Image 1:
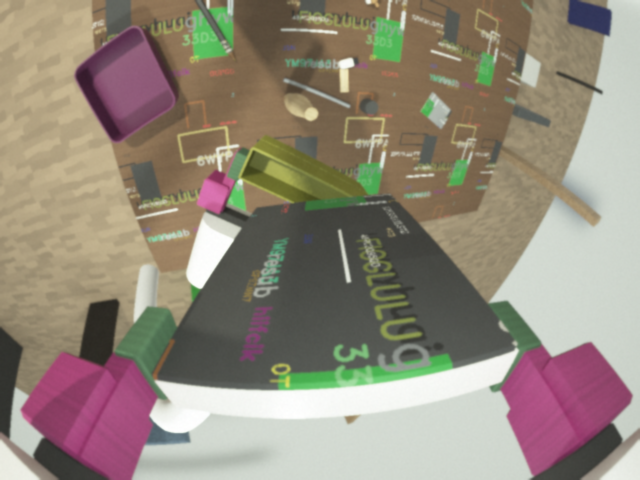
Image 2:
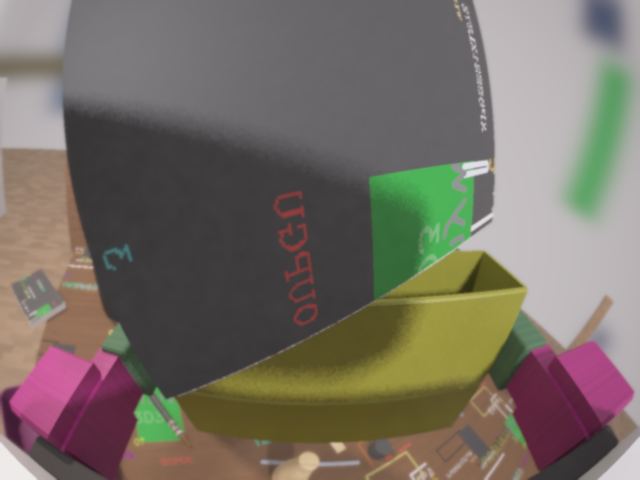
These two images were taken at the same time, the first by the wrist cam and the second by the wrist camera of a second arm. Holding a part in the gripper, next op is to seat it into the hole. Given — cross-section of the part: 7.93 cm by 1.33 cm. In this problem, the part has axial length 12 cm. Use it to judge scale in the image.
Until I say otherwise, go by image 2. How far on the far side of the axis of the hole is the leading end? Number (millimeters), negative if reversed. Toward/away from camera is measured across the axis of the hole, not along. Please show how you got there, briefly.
Image 2: leading end at (384, 270), hole at (328, 273)
Image 1: leading end at (324, 209), hole at (312, 194)
Let g be the gap along the axis, d the offset away from image 2's camera, and s the offset to the right in image 2
s ≈ 10.7 mm
In image 2 it looks 0.7 mm out along the axis: 0.86 g + 0.5 d - 0.06 s = 0.7
In image 1 it looks 9.7 mm out along the axis: 0.35 g - 0.67 d + 0.66 s = 9.7
Solving: g = 3.0 mm, d = -2.4 mm
Final answer: -2.4

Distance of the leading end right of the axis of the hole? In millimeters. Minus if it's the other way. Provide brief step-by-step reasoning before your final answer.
Leading end at (384, 270), hole at (328, 273)
Gap along the axis ≈ 3.0 mm
Pushed straight in, it lands at (383, 283)
Its miss has a component of 55.1 px right
Scale that way ≈ 5.15 px/mm
Offset = 55.1 / 5.15 = 10.7 mm
Final answer: 10.7

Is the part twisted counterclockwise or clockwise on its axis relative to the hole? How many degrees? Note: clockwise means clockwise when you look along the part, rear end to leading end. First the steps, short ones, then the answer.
Across its leading end, its midline runs from (363, 261) to (409, 279)
Matched to the hole, that would run from (378, 257) to (392, 285)
So it's rolled about 35° counterclockwise
Final answer: 35° counterclockwise

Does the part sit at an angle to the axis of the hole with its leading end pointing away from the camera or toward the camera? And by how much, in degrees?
2° toward

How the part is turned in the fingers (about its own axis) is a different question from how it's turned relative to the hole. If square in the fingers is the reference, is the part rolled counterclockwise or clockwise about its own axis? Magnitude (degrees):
6° counterclockwise

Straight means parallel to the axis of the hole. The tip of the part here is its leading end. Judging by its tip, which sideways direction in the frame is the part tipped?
Right

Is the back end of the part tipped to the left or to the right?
left
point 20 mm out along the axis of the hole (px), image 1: (313, 208)
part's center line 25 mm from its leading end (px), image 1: (324, 225)
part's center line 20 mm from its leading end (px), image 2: (380, 158)
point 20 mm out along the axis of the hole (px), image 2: (330, 172)
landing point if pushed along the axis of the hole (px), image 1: (323, 207)

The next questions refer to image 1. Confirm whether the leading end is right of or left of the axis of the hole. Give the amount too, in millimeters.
5.4 mm right

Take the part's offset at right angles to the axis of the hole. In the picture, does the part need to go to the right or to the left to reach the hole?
It needs to go to the left.

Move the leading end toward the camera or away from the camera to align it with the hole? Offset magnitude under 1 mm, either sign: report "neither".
toward

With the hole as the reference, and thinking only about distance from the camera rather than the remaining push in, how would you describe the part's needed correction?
Closer to the camera
